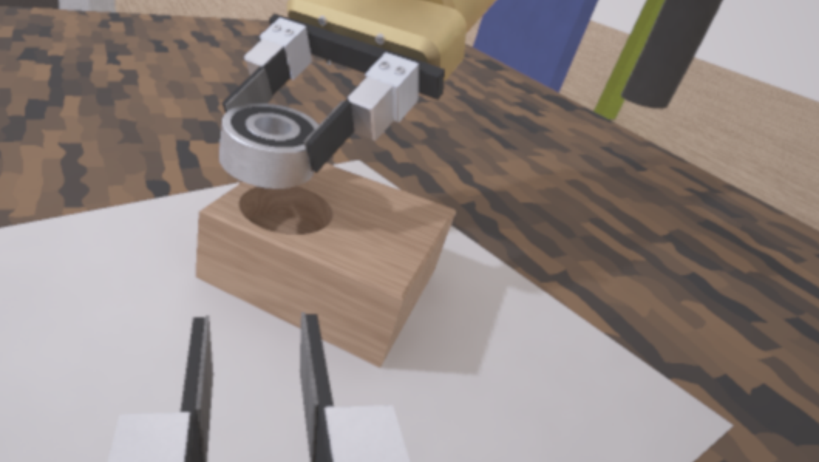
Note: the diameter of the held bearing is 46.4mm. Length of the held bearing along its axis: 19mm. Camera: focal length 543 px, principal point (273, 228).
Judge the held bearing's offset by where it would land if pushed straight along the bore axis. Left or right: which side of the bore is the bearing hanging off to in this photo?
left
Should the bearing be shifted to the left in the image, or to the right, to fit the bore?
It should be shifted to the right.
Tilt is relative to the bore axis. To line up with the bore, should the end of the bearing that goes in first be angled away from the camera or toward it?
toward
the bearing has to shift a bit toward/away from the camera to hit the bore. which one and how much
toward, 6.3 mm
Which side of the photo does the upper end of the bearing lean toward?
The right.
